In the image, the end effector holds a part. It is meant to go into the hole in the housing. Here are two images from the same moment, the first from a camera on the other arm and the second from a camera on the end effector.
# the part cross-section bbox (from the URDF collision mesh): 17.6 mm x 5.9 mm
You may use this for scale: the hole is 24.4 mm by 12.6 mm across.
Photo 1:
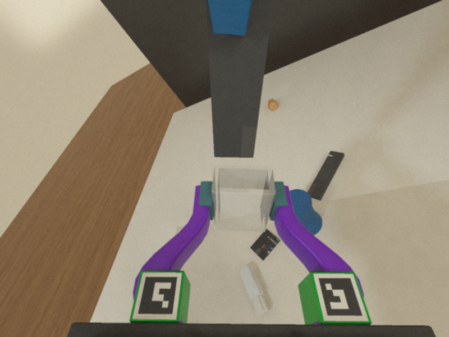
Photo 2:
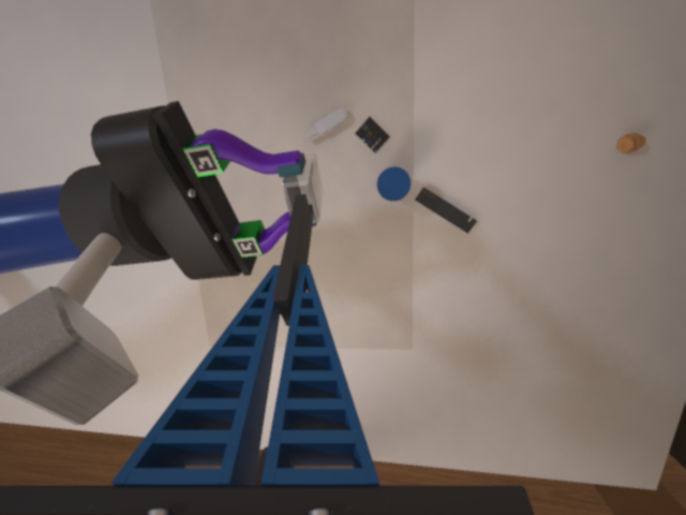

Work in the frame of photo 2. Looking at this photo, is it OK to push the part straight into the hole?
No. Move the part 6.3 mm away from the camera. Then slide it straight in.
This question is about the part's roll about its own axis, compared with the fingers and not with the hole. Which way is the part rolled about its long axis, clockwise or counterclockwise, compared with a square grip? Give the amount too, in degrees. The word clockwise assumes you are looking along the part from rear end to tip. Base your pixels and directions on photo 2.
9° counterclockwise
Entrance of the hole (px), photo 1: (243, 178)
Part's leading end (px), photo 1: (233, 154)
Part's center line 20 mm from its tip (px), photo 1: (235, 117)
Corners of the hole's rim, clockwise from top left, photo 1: (219, 167), (267, 169), (269, 189), (217, 187)
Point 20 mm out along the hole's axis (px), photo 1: (246, 147)
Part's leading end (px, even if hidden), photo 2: (304, 207)
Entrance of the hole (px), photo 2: (301, 204)
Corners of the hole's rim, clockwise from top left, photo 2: (286, 187), (307, 185), (315, 219), (296, 221)
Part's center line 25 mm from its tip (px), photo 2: (299, 235)
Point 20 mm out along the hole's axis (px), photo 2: (297, 224)
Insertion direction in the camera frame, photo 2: [0.00, -0.68, 0.73]
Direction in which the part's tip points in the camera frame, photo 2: [0.00, -0.68, 0.73]
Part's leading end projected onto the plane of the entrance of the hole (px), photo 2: (306, 196)
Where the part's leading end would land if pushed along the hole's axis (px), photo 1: (233, 171)
